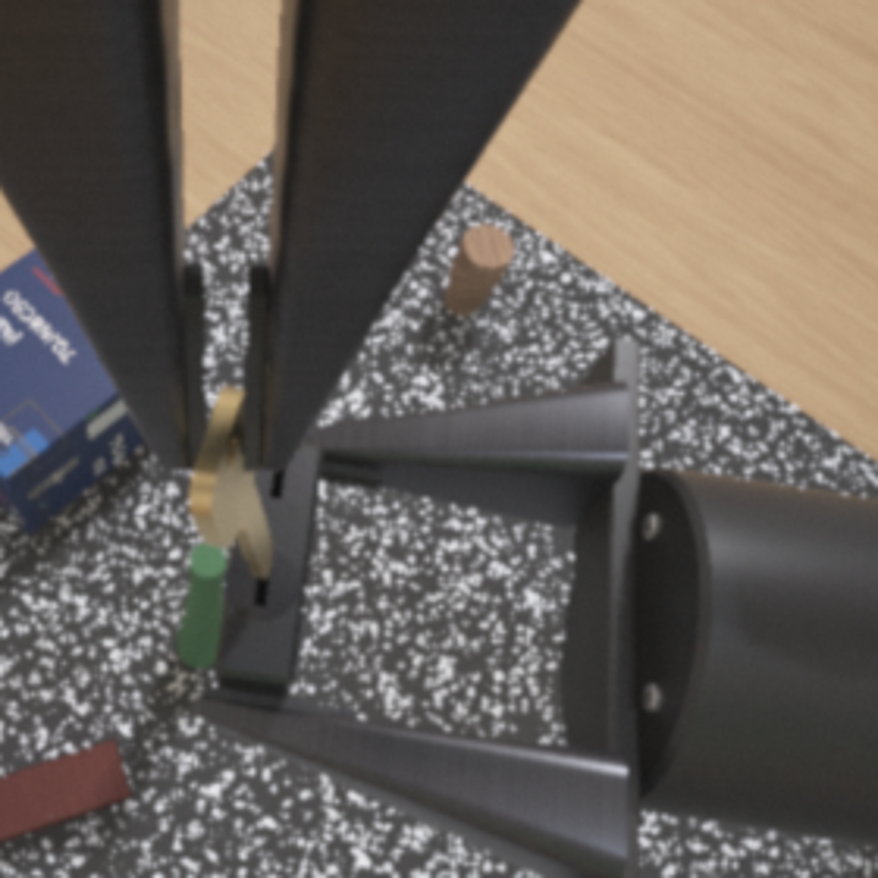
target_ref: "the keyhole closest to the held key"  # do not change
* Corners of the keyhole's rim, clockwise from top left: [259, 561], [272, 563], [265, 607], [252, 605]
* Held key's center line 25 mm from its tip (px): [245, 519]
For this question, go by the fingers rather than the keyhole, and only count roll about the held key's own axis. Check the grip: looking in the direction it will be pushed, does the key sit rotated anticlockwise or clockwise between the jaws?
It sits rotated clockwise between the jaws.
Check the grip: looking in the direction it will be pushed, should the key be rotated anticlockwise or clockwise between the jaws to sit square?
It should be rotated anticlockwise between the jaws.
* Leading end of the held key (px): [263, 571]
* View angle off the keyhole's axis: 18 degrees
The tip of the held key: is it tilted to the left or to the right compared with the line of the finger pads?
Right
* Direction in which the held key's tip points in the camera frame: [0.15, 0.36, 0.92]
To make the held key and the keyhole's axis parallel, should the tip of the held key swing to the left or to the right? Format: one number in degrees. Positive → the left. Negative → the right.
9
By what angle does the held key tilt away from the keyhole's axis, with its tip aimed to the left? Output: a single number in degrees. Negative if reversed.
-9
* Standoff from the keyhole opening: 7.5 mm
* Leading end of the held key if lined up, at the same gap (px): [263, 571]
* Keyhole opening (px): [262, 584]
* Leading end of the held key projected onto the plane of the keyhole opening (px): [262, 583]
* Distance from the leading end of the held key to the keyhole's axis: 0.1 mm
